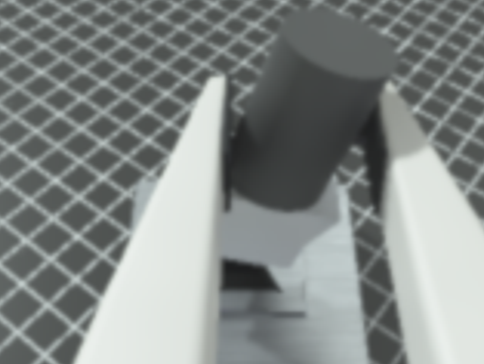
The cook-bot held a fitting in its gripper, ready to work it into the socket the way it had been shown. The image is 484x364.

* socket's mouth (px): [226, 273]
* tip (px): [238, 245]
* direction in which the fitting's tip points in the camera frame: [-0.30, 0.70, 0.64]
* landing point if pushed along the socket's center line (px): [236, 271]
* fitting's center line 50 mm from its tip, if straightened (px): [249, 98]
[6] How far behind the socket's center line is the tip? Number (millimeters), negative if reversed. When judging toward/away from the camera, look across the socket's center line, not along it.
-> 1
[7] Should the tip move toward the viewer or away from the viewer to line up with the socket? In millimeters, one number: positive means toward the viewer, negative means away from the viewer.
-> 1
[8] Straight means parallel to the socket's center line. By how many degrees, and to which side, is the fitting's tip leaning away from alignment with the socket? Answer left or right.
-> 14.1 degrees, left
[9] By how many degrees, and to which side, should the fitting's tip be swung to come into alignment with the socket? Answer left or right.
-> 14.1 degrees, right
